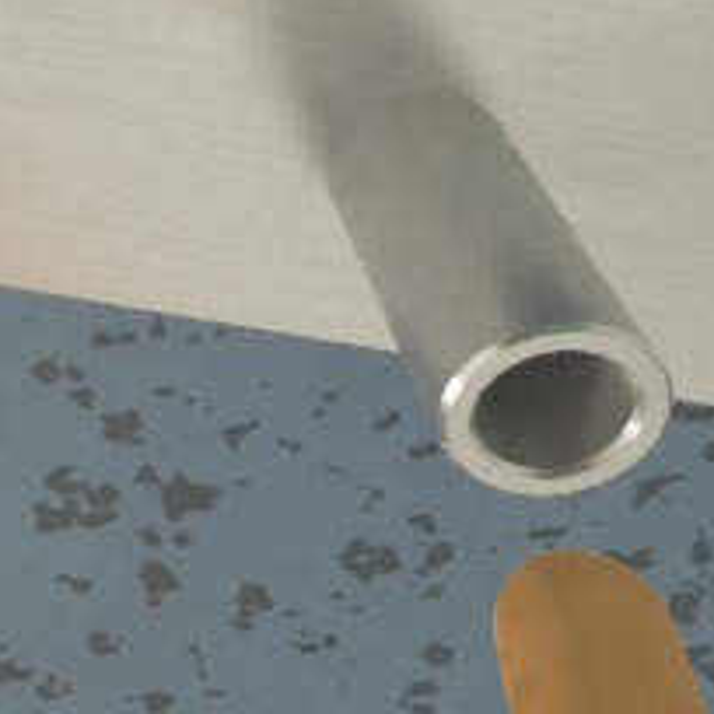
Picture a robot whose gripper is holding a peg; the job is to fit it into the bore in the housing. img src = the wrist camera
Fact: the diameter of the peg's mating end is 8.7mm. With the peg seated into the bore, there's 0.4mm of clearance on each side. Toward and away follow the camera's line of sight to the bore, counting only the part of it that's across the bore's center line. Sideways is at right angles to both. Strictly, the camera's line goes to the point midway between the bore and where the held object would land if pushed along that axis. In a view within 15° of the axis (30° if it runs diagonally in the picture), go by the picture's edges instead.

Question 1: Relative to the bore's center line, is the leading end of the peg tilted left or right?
Right

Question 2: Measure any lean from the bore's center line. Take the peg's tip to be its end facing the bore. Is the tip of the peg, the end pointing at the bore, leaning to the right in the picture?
Yes

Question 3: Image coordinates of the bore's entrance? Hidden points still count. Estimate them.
[557, 416]

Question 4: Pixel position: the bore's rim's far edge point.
[583, 467]

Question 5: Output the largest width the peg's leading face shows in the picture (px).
81 px

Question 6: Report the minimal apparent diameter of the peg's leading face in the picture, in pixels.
54 px

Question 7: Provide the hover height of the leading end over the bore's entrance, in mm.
11.1 mm

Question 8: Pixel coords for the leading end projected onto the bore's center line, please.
[644, 571]

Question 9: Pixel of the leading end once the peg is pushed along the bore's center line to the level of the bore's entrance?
[488, 417]

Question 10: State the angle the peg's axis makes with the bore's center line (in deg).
11 deg

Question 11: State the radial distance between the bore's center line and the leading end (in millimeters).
4.1 mm
